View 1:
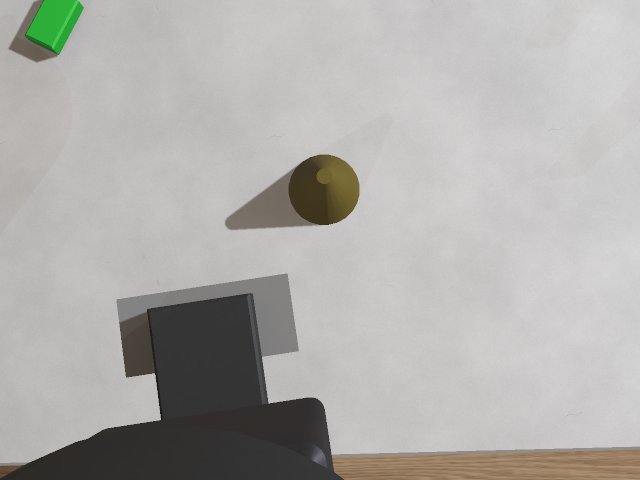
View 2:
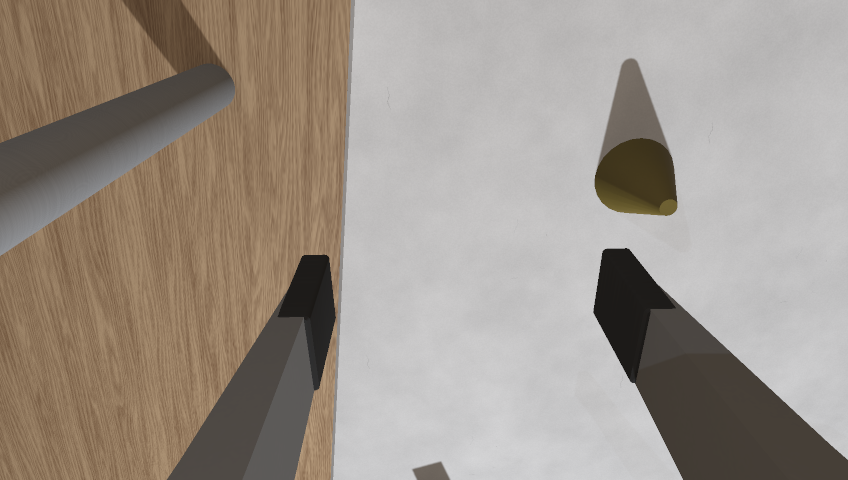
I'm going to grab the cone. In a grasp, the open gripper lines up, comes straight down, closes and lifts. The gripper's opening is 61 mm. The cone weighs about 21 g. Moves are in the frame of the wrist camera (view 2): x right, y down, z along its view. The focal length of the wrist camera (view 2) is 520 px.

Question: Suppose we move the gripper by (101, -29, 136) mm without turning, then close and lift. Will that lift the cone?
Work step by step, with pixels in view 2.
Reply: Open fingertips: (587, 204) and (711, 201)
Their height above the table: 25 mm
Way in: clear.
The fingers overlap it by 17 mm from their tips.
Width at the pads: 20 mm
Once gripped, the pads press on it about 20° from head-on.
Weight: about 21 g
Center of mass: (643, 185), 3 mm horizontally from the middle of where it's gripped
The pads can hold that.
Answer: Yes.

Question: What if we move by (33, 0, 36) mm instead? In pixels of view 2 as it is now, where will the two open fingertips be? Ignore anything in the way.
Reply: (464, 276) and (666, 272)

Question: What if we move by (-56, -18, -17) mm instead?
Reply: (33, 203) and (343, 197)

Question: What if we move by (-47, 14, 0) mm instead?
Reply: (130, 347) and (394, 341)

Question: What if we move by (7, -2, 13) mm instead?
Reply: (367, 276) and (605, 271)

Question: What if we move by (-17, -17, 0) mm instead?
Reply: (261, 214) and (525, 209)

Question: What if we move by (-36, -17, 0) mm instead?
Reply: (176, 212) and (440, 206)
